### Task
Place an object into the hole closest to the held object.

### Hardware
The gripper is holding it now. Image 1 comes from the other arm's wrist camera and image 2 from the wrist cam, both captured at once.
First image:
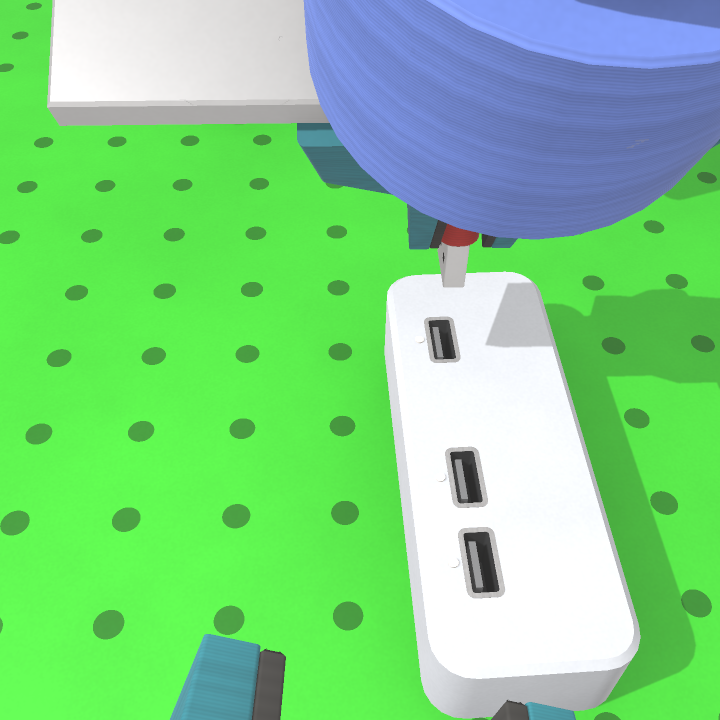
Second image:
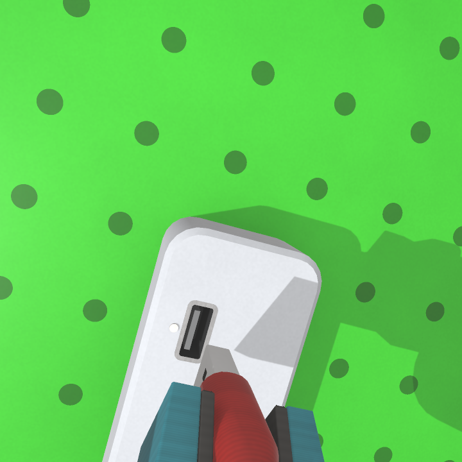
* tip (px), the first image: (450, 269)
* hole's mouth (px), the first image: (441, 339)
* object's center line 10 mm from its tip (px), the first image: (454, 233)
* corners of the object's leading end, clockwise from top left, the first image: (437, 250), (457, 250), (464, 288), (443, 288)
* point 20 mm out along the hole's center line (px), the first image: (449, 276)
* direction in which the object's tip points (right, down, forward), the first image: [-0.02, 0.66, 0.75]
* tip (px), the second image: (208, 376)
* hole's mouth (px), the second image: (196, 332)
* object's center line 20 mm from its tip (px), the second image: (226, 444)
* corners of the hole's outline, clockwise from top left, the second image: (192, 304), (214, 308), (199, 359), (178, 355)
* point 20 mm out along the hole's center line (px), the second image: (206, 371)
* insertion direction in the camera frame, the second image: [-0.17, -0.14, 0.98]
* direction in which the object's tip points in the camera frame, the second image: [-0.17, -0.14, 0.98]
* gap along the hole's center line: 22.2 mm
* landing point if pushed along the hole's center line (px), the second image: (196, 331)
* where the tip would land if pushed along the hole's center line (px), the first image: (442, 338)
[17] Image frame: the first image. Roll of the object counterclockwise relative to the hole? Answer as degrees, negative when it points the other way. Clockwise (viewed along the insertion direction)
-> -1.5
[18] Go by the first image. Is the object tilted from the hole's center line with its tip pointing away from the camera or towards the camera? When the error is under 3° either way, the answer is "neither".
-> neither
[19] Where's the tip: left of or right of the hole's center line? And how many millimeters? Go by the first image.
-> 0.0 mm
